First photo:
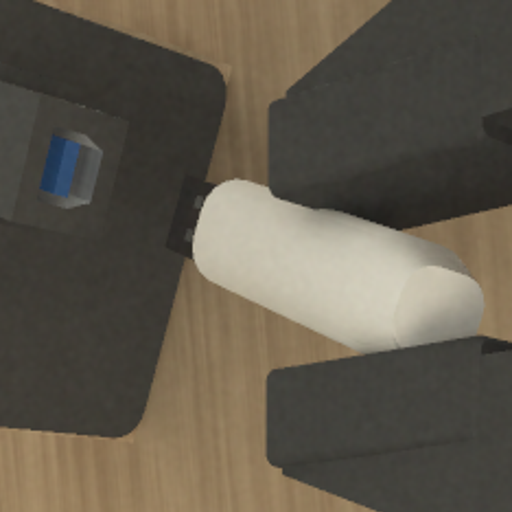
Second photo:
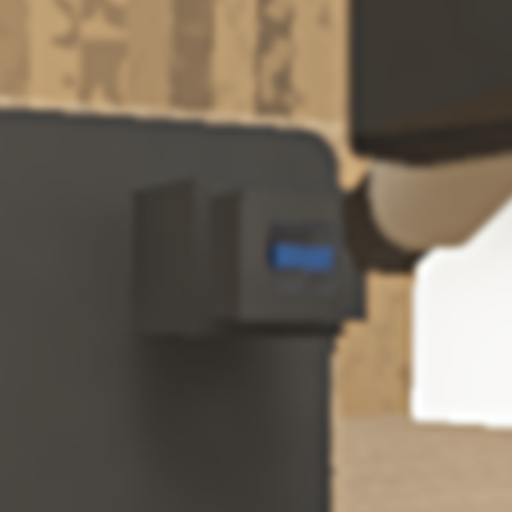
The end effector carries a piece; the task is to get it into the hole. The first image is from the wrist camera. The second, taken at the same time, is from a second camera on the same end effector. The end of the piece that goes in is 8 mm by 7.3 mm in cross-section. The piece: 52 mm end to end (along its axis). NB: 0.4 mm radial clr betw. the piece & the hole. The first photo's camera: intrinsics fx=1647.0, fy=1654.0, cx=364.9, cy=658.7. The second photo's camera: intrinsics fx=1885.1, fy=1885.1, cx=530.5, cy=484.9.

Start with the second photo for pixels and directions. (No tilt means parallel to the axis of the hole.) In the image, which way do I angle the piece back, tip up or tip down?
Tip up
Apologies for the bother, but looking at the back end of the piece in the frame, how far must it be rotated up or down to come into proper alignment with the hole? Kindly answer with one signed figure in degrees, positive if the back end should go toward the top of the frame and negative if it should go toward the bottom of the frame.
-20.9°
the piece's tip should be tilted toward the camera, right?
no
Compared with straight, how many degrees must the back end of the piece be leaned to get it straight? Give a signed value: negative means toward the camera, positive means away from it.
-3.1°
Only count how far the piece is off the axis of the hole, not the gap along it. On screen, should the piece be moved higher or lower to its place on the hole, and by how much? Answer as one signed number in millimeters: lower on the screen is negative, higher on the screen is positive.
-1 mm
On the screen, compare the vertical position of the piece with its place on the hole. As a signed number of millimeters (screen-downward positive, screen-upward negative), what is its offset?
-1 mm
